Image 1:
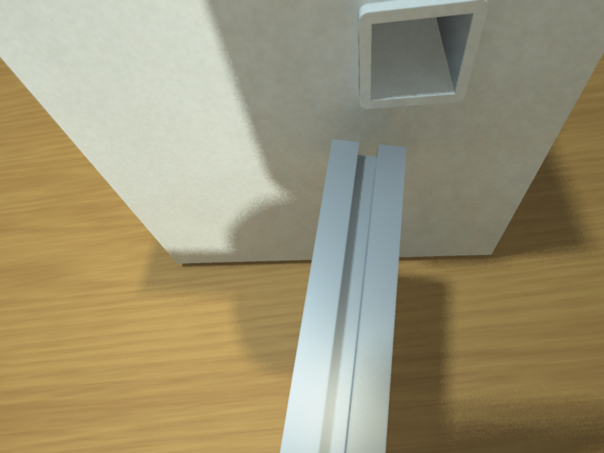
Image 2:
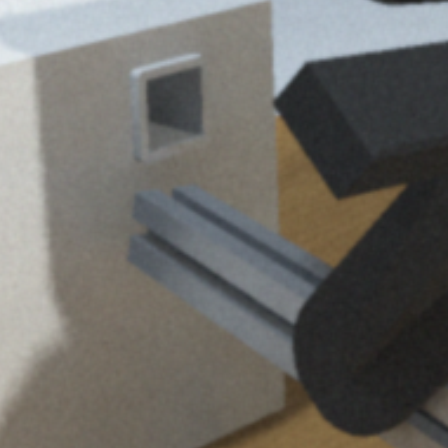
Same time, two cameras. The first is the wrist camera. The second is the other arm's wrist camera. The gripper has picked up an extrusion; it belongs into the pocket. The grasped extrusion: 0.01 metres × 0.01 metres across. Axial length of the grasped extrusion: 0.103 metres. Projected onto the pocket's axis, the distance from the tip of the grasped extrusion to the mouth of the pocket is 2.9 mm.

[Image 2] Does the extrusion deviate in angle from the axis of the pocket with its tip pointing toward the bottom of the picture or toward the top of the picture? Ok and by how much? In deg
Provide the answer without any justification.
up, 9 degrees
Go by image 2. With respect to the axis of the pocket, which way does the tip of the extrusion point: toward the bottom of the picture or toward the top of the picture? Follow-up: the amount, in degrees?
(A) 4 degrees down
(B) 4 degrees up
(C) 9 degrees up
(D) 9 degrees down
C
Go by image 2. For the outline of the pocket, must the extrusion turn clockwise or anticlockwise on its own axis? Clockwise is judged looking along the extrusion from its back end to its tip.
anticlockwise
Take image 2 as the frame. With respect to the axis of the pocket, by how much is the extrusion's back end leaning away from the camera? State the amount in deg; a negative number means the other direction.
-5
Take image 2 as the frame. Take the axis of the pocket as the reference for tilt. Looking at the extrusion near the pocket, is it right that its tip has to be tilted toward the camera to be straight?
Yes
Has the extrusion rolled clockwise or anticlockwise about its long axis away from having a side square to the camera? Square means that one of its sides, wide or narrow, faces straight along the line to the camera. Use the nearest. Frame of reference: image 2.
anticlockwise
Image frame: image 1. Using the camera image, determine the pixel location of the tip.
(365, 164)
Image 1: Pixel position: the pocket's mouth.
(416, 61)
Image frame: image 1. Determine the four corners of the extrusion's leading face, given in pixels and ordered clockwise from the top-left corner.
(332, 139), (406, 147), (393, 186), (330, 178)
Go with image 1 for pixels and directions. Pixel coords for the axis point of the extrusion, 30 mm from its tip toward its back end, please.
(339, 380)
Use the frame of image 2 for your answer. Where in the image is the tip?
(161, 222)
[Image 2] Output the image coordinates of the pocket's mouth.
(175, 108)
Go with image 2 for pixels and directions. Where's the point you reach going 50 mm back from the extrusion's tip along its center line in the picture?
(405, 380)
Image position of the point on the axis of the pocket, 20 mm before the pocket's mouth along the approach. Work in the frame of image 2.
(277, 136)
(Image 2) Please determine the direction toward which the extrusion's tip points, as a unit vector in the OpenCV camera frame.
[-0.53, -0.20, 0.82]
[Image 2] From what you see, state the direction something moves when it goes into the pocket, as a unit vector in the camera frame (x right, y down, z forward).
[-0.65, -0.08, 0.76]
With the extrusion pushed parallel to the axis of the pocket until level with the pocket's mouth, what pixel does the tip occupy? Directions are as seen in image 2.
(147, 217)
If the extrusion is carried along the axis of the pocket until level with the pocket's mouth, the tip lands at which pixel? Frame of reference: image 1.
(364, 149)
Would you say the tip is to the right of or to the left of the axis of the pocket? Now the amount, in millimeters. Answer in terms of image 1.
left, 7.9 mm
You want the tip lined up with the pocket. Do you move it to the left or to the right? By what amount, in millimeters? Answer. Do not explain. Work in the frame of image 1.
right, 7.9 mm
